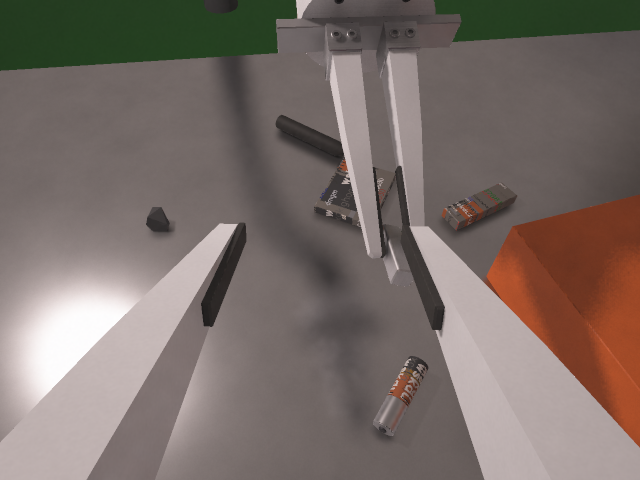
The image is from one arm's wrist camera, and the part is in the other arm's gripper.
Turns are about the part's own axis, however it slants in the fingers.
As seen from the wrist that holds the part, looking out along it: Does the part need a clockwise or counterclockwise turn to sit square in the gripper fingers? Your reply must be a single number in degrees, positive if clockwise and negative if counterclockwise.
17
